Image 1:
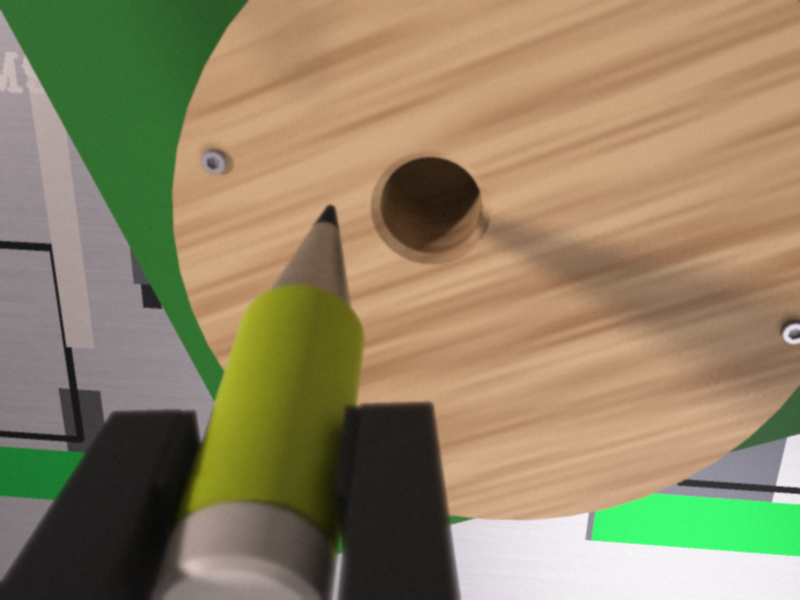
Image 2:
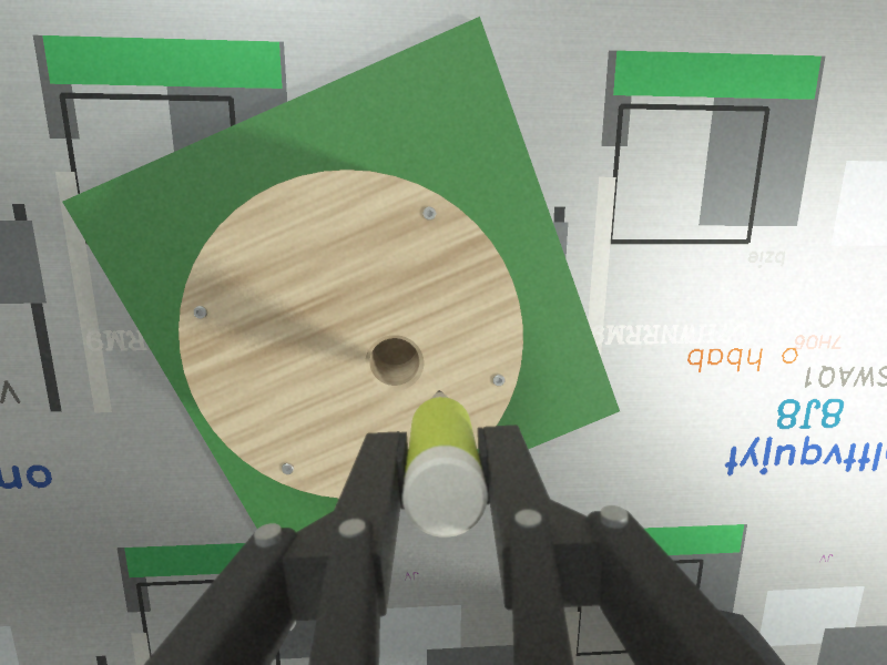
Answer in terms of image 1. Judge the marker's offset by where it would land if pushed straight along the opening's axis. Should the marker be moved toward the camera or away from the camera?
away from the camera

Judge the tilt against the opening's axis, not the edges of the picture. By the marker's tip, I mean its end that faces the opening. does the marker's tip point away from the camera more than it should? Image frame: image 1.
no

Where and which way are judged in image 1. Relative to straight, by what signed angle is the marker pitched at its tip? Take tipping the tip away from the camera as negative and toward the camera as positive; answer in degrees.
+5.5°

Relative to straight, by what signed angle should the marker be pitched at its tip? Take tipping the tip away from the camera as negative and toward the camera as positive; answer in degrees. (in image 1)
-5.5°

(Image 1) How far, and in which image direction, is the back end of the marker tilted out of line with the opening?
4.4° to the right

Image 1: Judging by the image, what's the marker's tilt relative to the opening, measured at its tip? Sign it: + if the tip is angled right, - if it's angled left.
-4.4°

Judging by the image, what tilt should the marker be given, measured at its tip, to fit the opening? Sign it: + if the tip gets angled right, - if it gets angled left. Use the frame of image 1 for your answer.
4.4°

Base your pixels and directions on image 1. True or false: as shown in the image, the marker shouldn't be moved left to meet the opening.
True

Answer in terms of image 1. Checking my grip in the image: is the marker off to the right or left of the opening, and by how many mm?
Left, 17.9 mm
